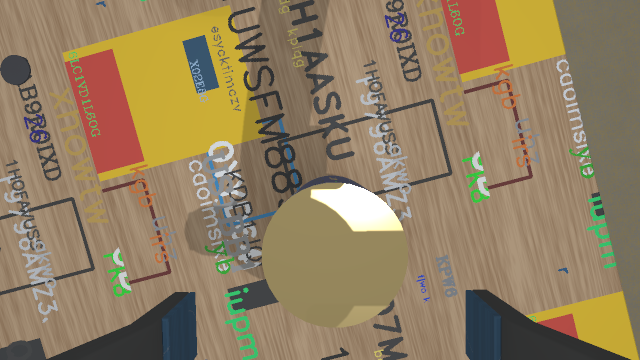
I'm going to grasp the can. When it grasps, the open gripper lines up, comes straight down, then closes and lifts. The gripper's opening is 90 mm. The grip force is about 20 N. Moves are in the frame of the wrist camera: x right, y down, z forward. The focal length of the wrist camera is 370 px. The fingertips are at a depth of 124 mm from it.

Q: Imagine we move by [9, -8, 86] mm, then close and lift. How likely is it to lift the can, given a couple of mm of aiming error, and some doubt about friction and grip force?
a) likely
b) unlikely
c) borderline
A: a
